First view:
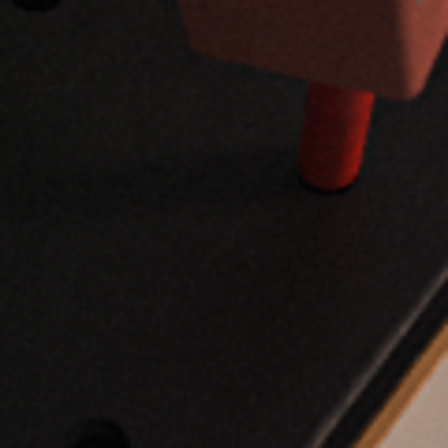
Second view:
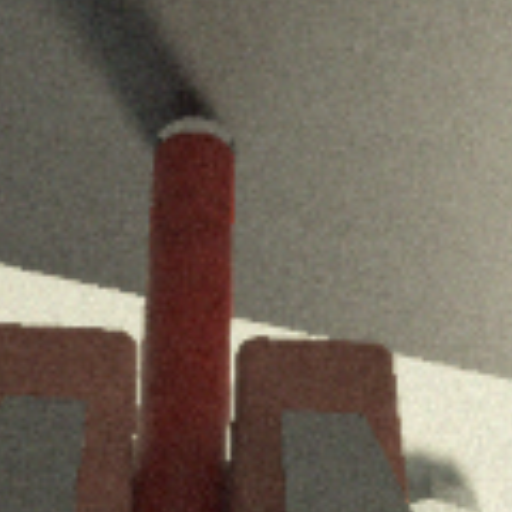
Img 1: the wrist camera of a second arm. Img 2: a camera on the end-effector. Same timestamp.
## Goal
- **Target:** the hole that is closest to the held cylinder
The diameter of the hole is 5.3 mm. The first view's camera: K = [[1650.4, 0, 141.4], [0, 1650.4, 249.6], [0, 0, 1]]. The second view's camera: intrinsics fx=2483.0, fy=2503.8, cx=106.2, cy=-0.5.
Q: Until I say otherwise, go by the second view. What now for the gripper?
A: It's lined up and straight, so slide it straight in.

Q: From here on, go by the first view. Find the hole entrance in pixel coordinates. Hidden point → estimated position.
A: (327, 169)

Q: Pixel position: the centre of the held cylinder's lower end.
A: (328, 162)

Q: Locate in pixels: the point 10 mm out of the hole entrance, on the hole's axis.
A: (338, 102)

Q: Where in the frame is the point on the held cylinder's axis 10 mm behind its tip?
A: (339, 93)

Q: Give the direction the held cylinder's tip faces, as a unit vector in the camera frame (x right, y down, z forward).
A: [0.01, 0.47, 0.88]

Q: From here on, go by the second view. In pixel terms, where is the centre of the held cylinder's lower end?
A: (194, 162)

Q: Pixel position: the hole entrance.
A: (194, 152)

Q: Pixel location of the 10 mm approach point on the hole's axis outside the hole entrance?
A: (189, 257)

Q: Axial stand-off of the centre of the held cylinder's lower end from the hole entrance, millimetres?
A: 1.1 mm

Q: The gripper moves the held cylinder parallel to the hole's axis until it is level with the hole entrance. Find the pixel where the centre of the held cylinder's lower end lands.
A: (194, 151)

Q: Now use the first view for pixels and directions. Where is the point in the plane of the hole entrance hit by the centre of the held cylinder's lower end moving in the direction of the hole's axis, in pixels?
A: (327, 169)
